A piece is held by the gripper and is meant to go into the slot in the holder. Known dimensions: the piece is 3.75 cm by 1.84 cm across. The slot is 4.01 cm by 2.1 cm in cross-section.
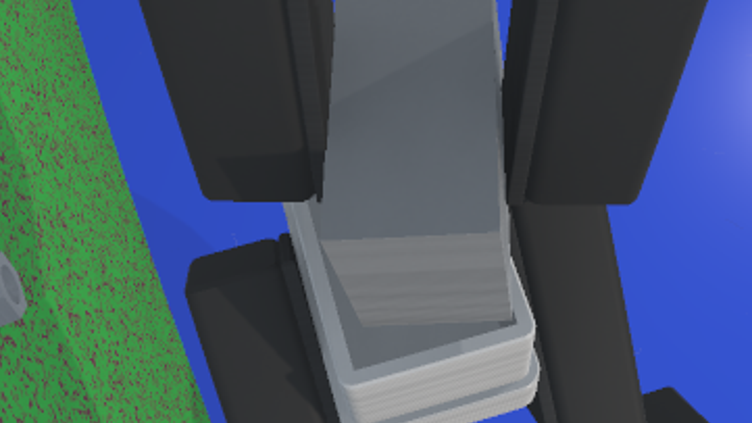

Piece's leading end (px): (436, 187)
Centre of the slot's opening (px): (392, 209)
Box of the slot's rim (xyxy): [282, 71, 517, 370]
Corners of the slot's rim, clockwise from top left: (282, 108), (426, 71), (517, 323), (353, 370)
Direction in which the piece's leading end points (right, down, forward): [0.11, 0.46, 0.88]
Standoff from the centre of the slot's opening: 1.8 mm
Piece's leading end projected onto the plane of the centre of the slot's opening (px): (437, 194)

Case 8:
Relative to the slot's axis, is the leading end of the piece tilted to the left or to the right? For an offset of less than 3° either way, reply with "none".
Right

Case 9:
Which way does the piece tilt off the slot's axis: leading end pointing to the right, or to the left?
Right

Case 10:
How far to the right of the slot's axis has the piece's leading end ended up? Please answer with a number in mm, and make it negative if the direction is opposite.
6.0

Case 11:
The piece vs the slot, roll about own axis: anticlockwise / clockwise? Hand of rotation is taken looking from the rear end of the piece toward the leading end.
Clockwise

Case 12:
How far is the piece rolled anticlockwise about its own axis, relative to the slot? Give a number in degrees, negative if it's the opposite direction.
-16.6
